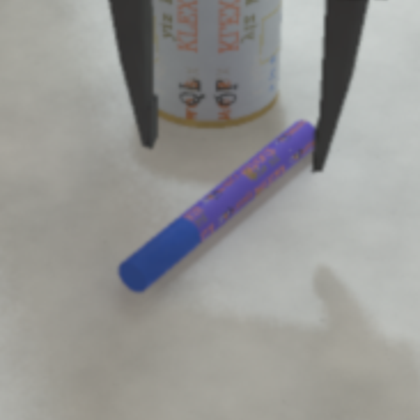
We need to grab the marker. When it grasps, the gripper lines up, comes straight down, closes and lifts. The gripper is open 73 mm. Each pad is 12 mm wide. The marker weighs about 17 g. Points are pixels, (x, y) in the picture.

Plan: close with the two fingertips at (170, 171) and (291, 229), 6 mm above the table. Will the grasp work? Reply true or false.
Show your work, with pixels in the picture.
Way in: clear.
The fingers overlap it by 10 mm from their tips.
Width at the pads: 15 mm
Once gripped, the pads press on it head-on.
Weight: about 17 g
Center of mass: (224, 201), 5 mm horizontally from the middle of where it's gripped
The pads can hold that.
Answer: true
